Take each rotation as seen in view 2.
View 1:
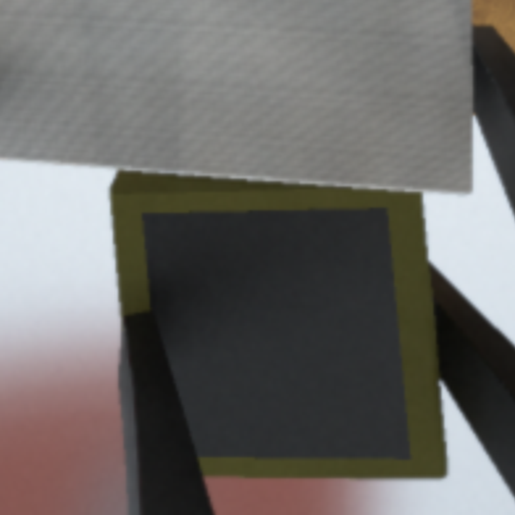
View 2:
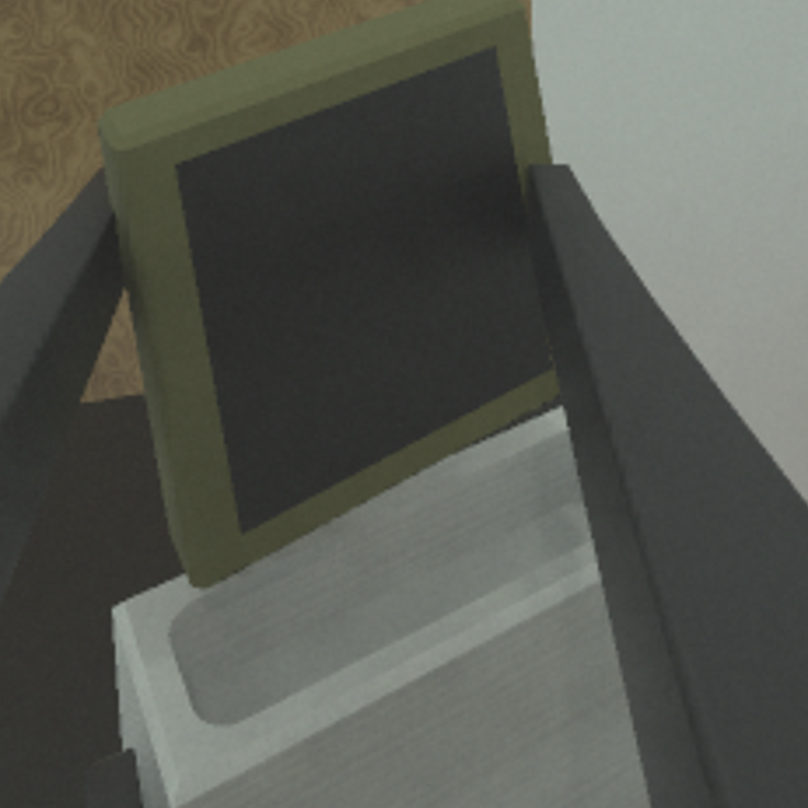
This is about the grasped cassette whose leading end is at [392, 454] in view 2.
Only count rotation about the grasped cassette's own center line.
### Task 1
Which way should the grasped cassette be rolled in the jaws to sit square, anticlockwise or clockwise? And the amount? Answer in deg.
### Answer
Clockwise, 26 deg
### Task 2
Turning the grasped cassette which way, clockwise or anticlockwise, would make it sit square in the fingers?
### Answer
Clockwise
